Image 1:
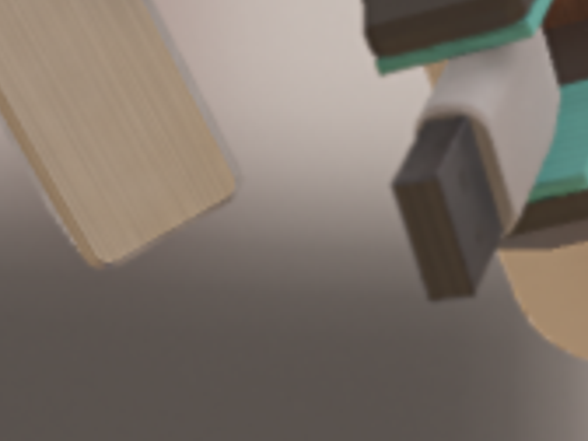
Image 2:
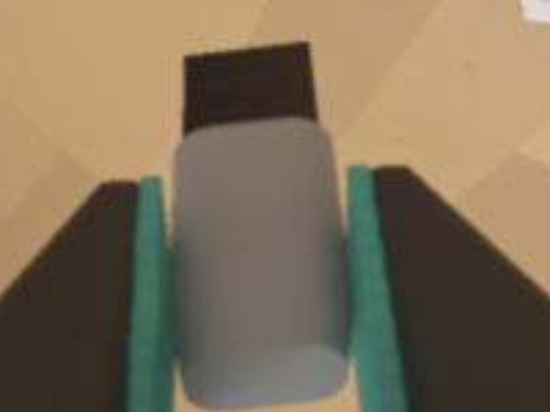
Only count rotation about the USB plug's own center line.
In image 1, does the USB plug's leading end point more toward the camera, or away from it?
toward

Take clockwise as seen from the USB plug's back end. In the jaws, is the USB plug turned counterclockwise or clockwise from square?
counterclockwise

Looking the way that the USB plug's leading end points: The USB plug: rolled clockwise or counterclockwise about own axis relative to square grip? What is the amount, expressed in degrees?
counterclockwise, 5°

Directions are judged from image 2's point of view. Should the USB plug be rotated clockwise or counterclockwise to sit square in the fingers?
clockwise
